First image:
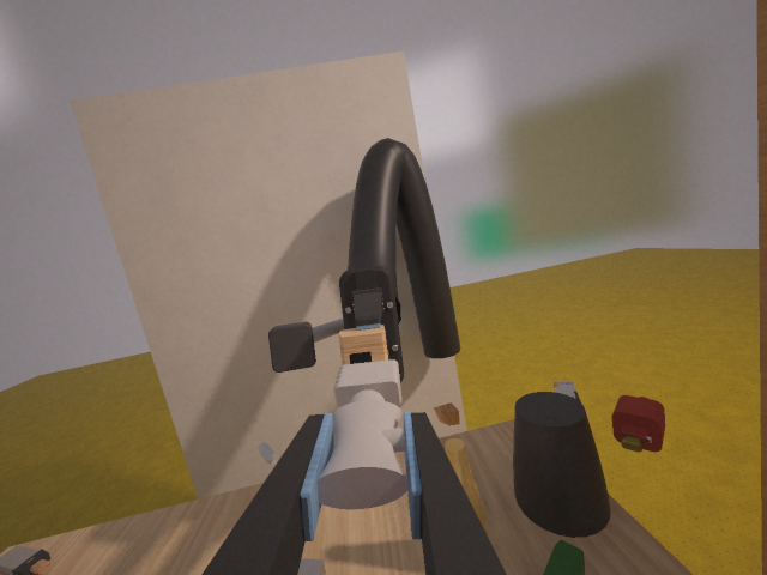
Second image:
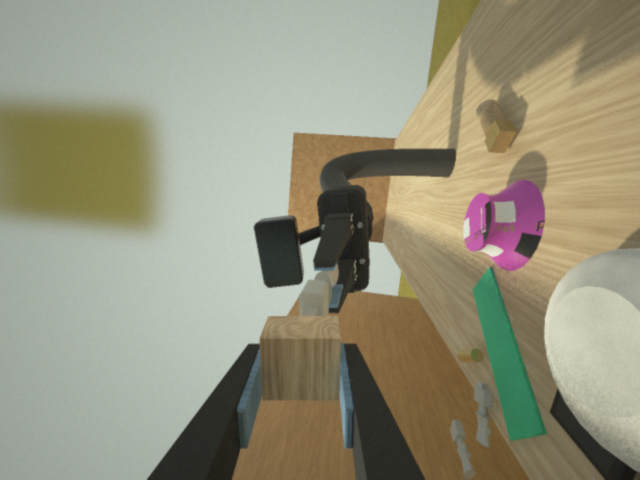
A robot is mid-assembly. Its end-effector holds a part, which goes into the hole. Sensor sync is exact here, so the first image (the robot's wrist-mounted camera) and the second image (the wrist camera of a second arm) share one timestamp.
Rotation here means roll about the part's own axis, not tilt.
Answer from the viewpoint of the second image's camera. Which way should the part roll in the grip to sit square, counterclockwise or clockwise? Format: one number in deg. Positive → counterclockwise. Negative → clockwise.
5
